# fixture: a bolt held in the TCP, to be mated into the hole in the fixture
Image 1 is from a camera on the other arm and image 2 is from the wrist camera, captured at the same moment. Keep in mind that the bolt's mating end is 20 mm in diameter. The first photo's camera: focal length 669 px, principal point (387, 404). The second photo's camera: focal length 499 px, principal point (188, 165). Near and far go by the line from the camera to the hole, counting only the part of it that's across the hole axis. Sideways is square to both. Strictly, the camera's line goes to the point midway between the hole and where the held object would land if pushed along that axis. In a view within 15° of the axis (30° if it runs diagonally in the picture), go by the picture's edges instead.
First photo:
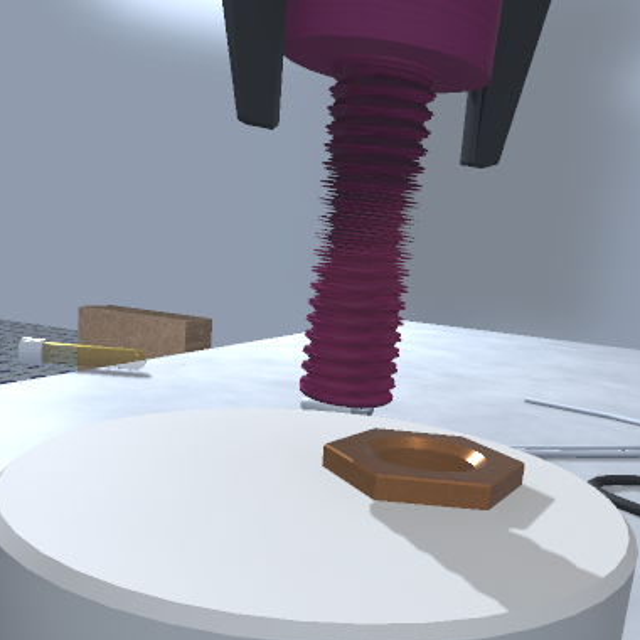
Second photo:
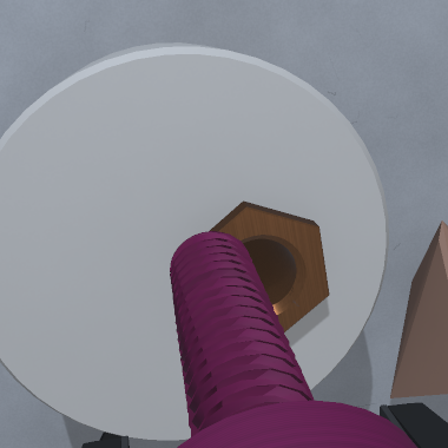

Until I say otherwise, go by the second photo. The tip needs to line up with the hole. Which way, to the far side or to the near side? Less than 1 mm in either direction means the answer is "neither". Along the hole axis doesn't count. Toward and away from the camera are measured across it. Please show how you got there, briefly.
The second photo: tip at (209, 266), hole at (260, 278)
The first photo: tip at (345, 395), hole at (425, 452)
Let g be the gap along the axis, d the offset away from the second photo's camera, and s the offset to the right in the second photo
s ≈ -10.7 mm
In the second photo it looks -7.8 mm out along the axis: 0.52 g + 0.85 d + 0.06 s = -7.8
In the first photo it looks 9.6 mm out along the axis: 0.97 g - 0.18 d + 0.19 s = 9.6
Solving: g = 9.4 mm, d = -14.2 mm
=> far side

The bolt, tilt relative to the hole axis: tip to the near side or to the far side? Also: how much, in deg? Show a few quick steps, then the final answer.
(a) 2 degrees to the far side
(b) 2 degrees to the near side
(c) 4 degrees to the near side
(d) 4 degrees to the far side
Tip at (209, 266)
30 mm back along its center line: (233, 350)
If it were straight, that would be at (233, 340)
The difference has a component of 9.1 px to the far side
At about 4.69 px/mm, that's 9.1 / 4.69 = 1.9 mm
Its back end leans asin(1.9 / 30) = 4° that way, so its tip points to the near side
=> c

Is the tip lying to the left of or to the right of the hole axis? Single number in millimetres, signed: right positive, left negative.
-10.7
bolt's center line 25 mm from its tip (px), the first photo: (360, 272)
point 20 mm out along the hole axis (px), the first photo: (437, 355)
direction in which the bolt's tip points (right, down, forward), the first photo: [-0.13, 0.96, 0.26]
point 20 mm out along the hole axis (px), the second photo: (281, 319)
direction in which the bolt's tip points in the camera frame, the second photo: [-0.11, -0.32, 0.94]
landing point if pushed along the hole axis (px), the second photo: (204, 249)
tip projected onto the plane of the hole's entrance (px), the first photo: (341, 440)
